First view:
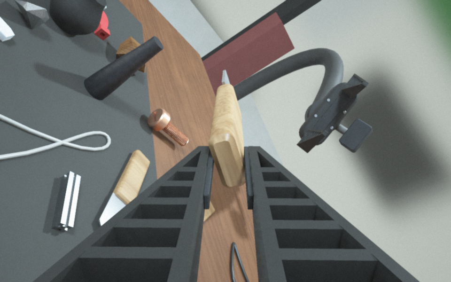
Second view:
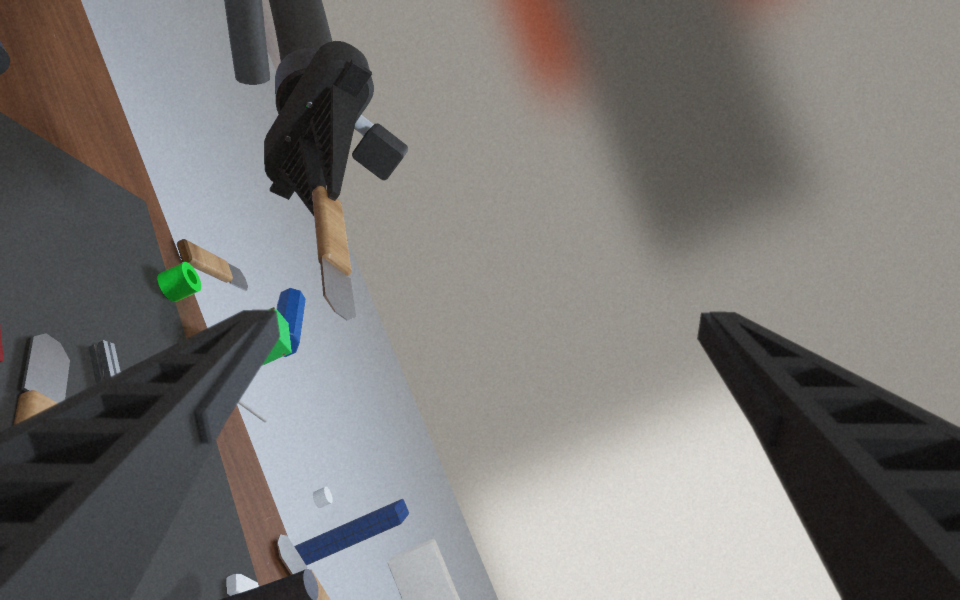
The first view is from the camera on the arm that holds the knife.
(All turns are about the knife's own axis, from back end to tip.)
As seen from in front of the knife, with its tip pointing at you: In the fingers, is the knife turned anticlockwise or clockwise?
clockwise

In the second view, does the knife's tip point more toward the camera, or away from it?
toward
